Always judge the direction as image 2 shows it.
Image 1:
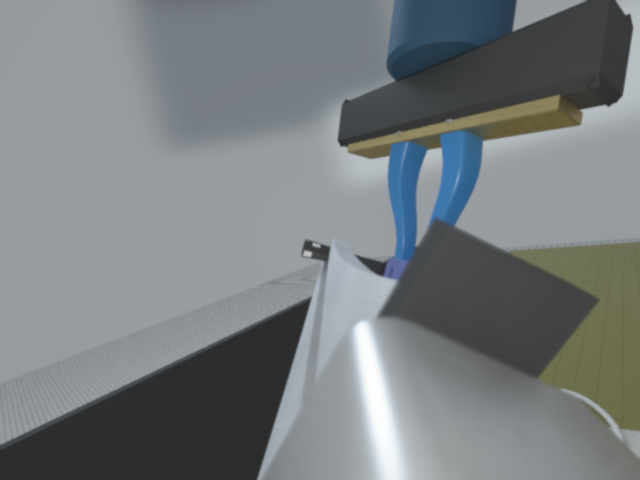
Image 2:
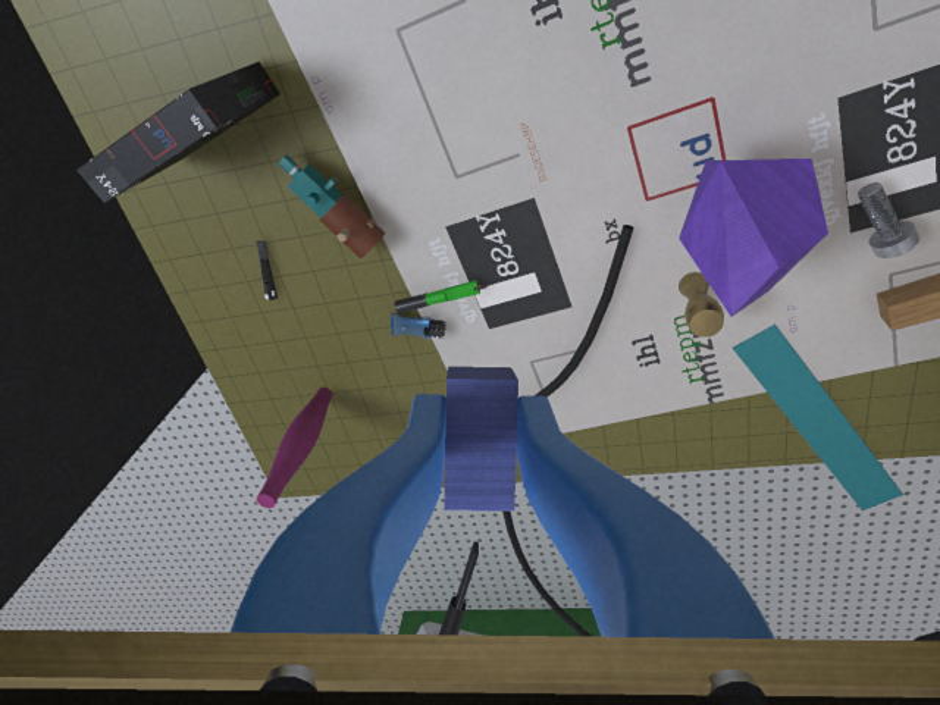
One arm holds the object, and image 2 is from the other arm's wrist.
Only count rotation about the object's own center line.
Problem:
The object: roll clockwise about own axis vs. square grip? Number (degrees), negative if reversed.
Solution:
+21

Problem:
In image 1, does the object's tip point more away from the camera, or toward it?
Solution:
Away

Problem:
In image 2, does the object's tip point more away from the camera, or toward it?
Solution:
Toward
